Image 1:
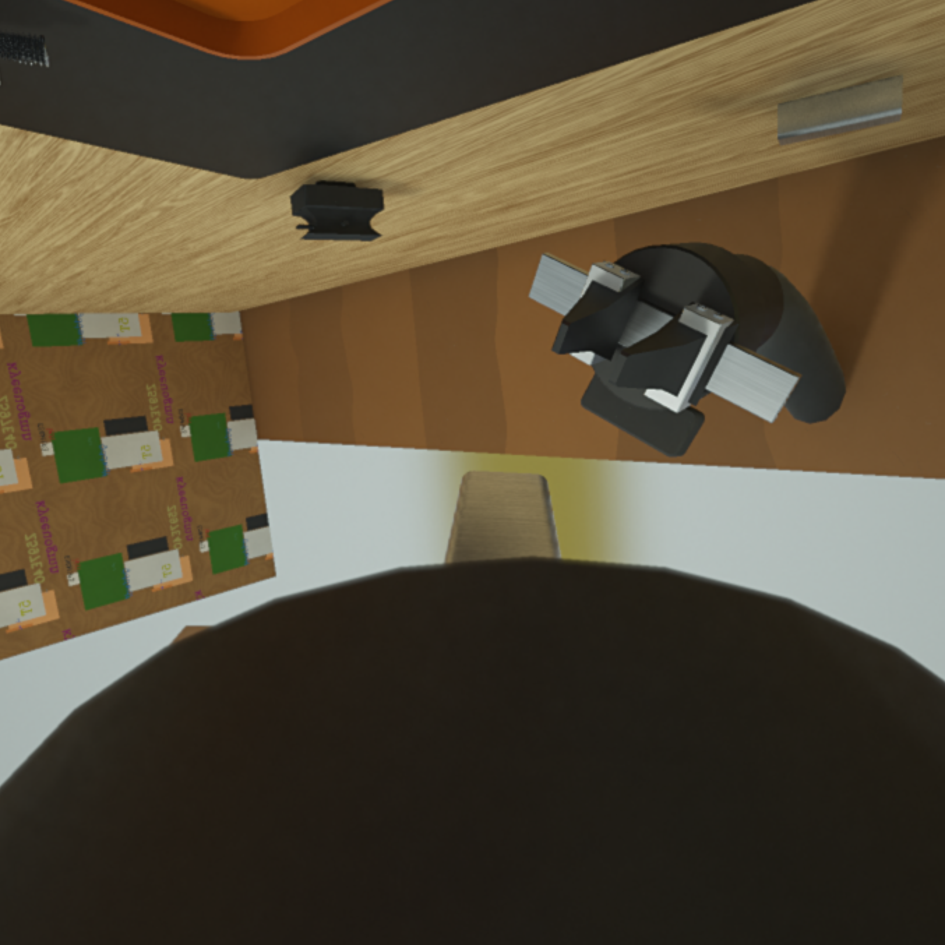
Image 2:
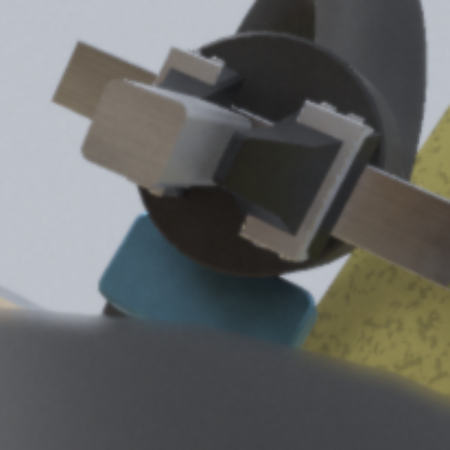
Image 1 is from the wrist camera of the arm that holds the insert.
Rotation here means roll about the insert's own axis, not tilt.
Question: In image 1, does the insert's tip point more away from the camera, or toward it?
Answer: away

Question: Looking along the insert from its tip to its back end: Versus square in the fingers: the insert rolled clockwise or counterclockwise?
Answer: counterclockwise
